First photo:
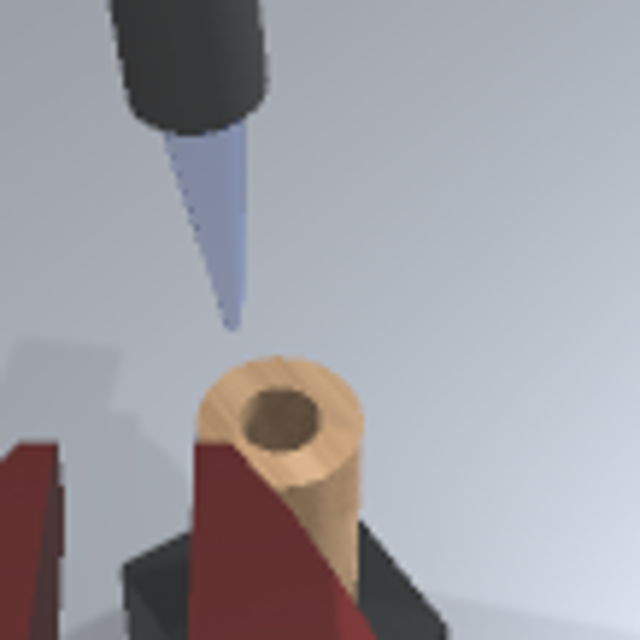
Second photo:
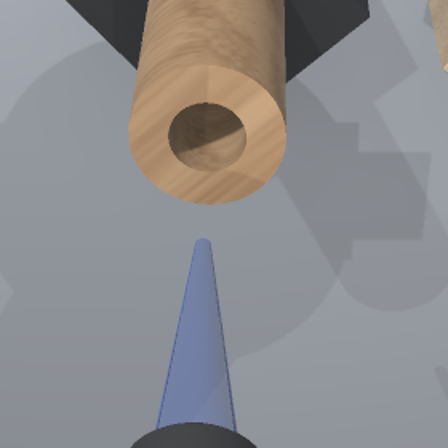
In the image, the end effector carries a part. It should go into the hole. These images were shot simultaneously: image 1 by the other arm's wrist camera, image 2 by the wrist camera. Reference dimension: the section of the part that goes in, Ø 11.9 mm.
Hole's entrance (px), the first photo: [279, 419]
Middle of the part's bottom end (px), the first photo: [233, 326]
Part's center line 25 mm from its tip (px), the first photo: [214, 197]
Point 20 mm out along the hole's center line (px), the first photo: [279, 328]
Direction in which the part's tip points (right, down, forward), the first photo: [0.10, 0.75, 0.65]
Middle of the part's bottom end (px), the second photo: [203, 244]
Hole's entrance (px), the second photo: [207, 138]
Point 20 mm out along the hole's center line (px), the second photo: [202, 210]
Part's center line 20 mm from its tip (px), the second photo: [199, 337]
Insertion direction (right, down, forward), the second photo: [0.00, -0.70, 0.71]
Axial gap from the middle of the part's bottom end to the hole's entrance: 19.2 mm
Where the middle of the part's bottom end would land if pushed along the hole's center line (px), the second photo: [207, 173]
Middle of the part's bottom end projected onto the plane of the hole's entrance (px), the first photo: [236, 413]
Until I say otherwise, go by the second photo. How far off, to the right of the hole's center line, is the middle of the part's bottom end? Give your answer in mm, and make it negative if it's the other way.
0.5
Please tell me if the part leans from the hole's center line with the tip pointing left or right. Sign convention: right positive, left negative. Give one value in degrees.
-1.2
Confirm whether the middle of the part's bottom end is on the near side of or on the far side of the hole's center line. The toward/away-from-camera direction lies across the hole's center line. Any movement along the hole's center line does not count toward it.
Far side
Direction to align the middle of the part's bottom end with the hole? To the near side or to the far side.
Near side
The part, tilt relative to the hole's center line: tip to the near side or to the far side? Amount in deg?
4.4° to the near side
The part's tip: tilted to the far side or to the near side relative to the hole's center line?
Near side
